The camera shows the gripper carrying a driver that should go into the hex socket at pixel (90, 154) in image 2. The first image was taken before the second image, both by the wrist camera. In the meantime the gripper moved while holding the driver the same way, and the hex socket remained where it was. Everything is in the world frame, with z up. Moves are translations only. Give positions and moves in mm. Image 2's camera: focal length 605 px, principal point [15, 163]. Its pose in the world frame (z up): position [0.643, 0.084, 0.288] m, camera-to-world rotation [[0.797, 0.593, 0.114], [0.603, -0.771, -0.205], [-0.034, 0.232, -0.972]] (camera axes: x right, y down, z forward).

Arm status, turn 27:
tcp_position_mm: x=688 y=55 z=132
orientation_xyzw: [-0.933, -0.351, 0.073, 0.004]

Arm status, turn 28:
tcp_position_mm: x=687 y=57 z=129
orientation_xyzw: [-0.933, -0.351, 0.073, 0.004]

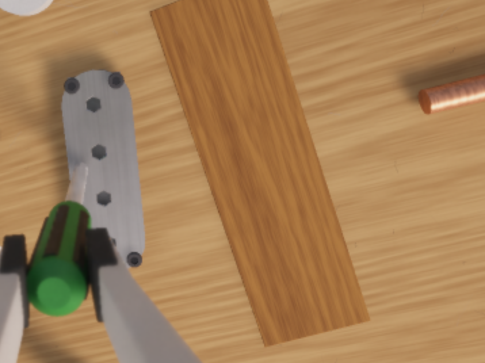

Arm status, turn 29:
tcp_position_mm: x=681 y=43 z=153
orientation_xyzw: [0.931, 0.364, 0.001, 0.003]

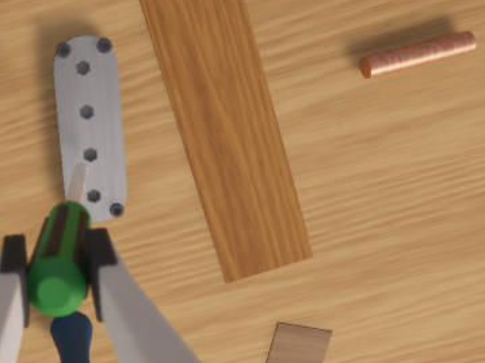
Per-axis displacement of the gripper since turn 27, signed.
x=-7 y=-12 z=21

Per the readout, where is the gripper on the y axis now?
43 mm

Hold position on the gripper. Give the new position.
x=681 y=43 z=153

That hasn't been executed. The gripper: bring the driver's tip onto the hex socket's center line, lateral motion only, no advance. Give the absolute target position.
x=686 y=47 z=153
